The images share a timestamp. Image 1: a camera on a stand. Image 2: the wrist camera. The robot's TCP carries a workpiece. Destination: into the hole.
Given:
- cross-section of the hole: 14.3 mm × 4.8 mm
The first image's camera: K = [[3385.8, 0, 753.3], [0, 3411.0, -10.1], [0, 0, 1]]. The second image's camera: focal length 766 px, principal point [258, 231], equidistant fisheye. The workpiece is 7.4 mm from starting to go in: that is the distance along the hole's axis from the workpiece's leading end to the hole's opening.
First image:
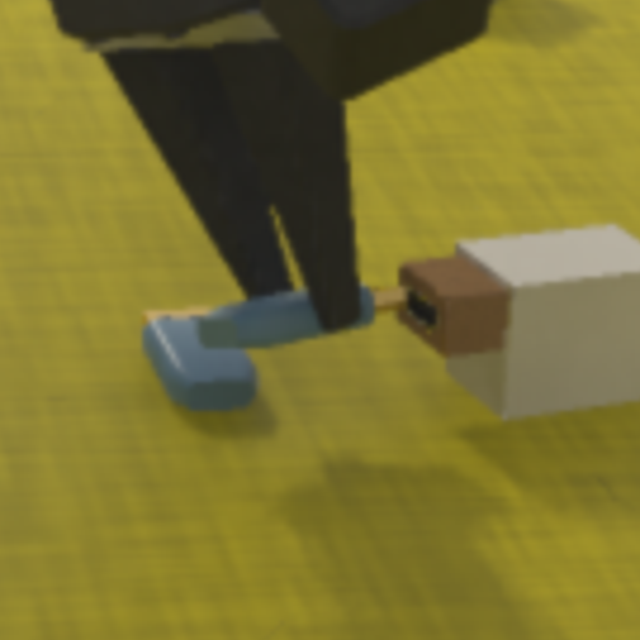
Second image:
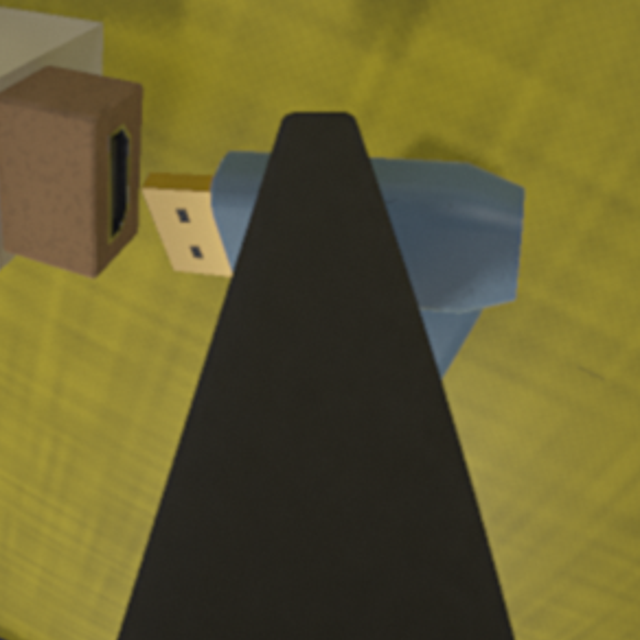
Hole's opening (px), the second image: [119, 182]

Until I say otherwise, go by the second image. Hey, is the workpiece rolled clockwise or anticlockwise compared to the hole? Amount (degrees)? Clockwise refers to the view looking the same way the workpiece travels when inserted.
19° anticlockwise

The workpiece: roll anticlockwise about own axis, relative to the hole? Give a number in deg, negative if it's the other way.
19
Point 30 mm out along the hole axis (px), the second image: [355, 243]

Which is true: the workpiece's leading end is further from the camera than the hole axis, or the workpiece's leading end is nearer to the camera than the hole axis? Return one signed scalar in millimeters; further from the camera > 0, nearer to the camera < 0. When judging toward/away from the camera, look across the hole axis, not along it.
-1.7

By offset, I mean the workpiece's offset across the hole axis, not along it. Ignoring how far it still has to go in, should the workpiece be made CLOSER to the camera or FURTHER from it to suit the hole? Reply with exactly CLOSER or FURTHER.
FURTHER
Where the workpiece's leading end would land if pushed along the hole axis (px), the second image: [108, 202]
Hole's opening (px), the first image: [420, 309]

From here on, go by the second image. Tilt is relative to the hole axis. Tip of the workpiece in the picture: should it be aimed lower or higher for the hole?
higher

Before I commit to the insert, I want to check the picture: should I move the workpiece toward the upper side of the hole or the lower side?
Move it toward the upper side in the picture.

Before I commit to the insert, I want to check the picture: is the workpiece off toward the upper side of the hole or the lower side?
It's off toward the lower side in the picture.
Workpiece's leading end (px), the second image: [163, 217]

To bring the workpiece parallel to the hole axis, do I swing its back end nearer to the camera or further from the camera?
Further

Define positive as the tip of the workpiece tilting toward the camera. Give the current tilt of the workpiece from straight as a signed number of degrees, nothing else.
-7
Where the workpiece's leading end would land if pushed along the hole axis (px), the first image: [418, 293]
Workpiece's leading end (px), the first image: [385, 297]
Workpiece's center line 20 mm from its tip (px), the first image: [305, 314]
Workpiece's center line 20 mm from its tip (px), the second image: [327, 230]
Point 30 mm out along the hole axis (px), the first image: [285, 326]

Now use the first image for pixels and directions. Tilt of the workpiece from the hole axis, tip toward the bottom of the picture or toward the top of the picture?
Up
